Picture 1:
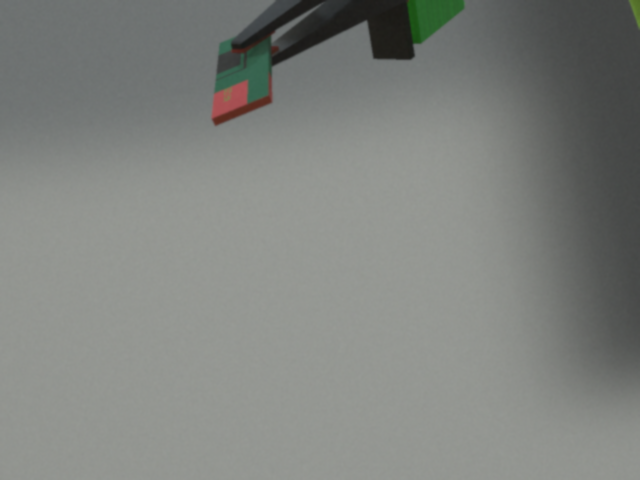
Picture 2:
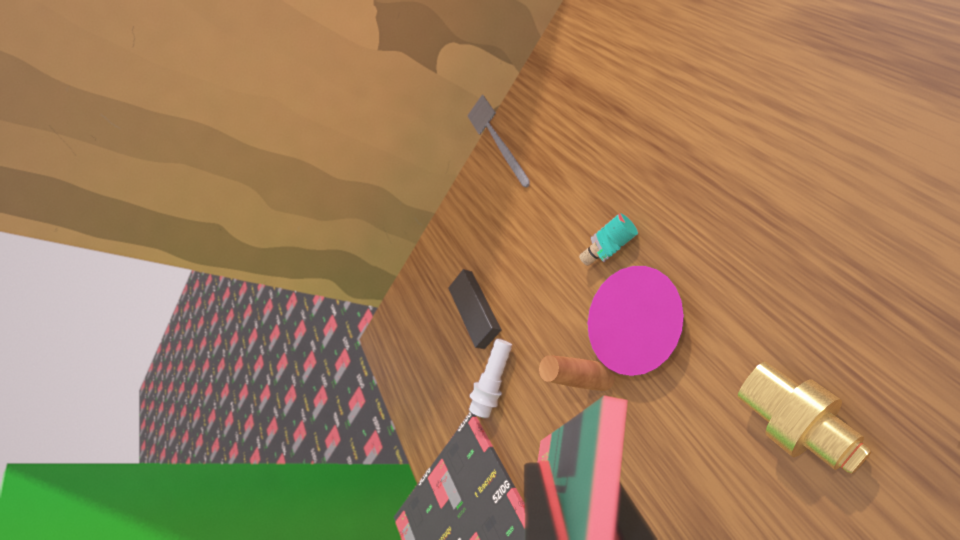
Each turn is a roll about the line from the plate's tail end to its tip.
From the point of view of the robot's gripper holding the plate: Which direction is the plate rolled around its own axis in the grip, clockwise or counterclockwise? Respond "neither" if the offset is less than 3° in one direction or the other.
clockwise
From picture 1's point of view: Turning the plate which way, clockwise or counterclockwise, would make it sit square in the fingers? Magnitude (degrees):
clockwise, 13°
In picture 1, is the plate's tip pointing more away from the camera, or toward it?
toward
